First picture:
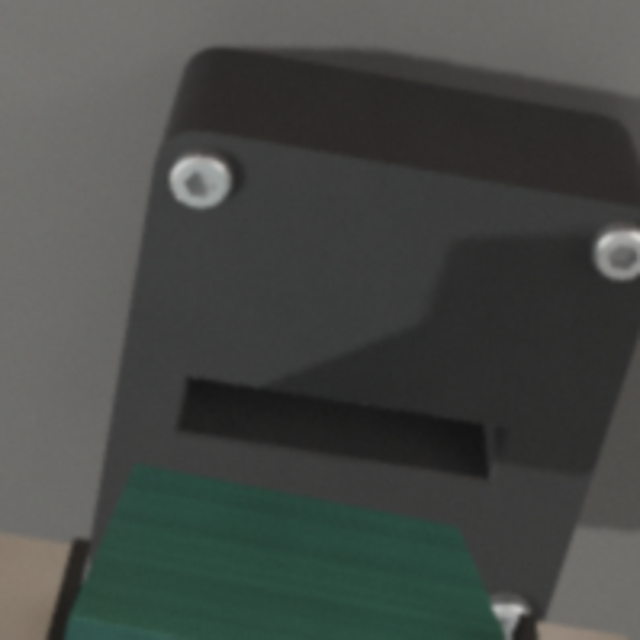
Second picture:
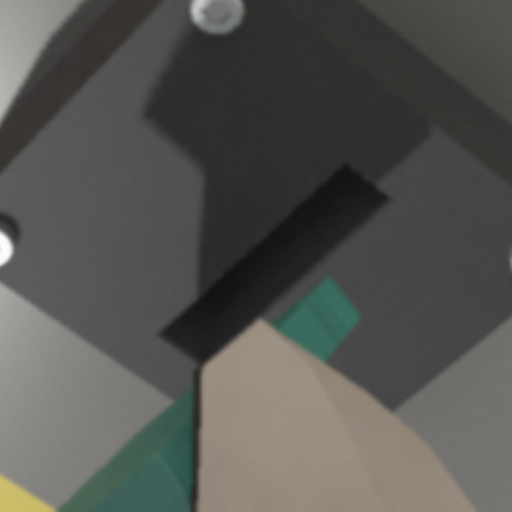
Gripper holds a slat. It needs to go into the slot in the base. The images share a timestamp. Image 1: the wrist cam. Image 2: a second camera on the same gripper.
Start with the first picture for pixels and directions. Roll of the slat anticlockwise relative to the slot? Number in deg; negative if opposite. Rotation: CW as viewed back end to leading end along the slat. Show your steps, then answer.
Across its leading end, its midline runs from (128, 490) to (452, 554)
Matched to the slot, that would run from (127, 495) to (452, 549)
So it's rolled about 1° clockwise
Final answer: -1

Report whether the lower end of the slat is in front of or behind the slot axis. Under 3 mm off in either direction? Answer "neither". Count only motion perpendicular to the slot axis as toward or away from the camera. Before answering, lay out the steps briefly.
The first picture: leading end at (291, 522), slot at (342, 431)
The second picture: leading end at (246, 374), slot at (271, 269)
Let g be the gap along the axis, d the offset away from the first picture's camera, and s the offset to the right in the first picture
s ≈ -5.3 mm
In the first picture it looks 9.3 mm out along the axis: 0.69 g + 0.73 d + 0.02 s = 9.3
In the second picture it looks -3.4 mm across the axis (right is positive): 0.83 d + 0.56 s = -3.4
Solving: g = 14.2 mm, d = -0.5 mm
Final answer: neither

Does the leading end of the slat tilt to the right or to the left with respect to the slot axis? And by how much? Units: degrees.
3° left

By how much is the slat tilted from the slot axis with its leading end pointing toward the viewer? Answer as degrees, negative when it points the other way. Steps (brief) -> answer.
If it were straight, the slat would be seen about 47° from end-on
It's seen about 16° from end-on
Its back end leans 47 - 16 = 31° toward the viewer, so its leading end points away from the viewer
Final answer: -31

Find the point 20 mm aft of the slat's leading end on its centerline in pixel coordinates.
(293, 589)

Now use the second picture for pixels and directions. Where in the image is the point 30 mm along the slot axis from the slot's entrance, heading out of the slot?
(275, 460)

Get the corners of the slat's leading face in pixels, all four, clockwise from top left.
(142, 427), (330, 274), (361, 316), (169, 467)

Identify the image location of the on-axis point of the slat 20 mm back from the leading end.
(172, 453)

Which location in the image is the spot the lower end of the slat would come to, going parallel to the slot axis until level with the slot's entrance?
(247, 292)

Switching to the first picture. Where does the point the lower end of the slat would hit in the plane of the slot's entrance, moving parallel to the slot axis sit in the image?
(298, 425)

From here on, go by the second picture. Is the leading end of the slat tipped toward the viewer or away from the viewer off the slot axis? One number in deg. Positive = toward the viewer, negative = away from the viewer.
-20

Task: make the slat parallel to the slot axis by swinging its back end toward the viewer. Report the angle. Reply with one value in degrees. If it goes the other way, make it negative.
-20
